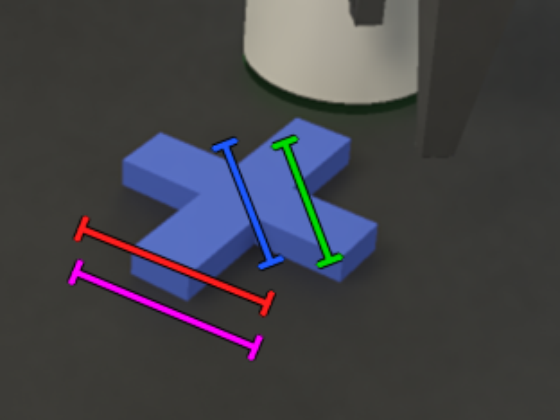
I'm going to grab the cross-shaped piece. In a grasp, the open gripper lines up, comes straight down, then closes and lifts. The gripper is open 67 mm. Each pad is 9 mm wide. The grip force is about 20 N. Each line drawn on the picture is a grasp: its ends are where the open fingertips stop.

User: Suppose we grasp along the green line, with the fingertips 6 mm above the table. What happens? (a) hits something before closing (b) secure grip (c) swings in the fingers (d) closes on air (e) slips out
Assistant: a
